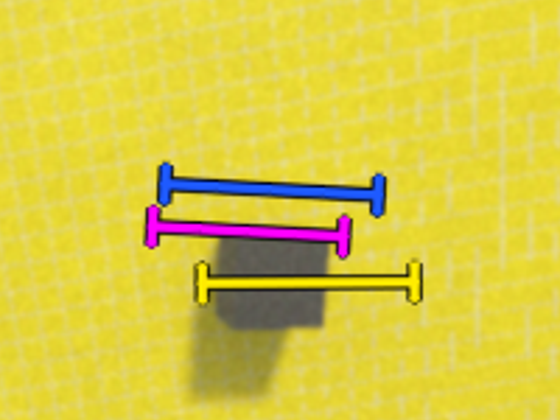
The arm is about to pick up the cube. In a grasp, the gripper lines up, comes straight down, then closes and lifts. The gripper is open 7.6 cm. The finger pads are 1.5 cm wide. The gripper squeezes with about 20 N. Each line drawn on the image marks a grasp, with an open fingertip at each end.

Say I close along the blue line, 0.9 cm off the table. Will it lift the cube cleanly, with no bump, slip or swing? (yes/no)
no
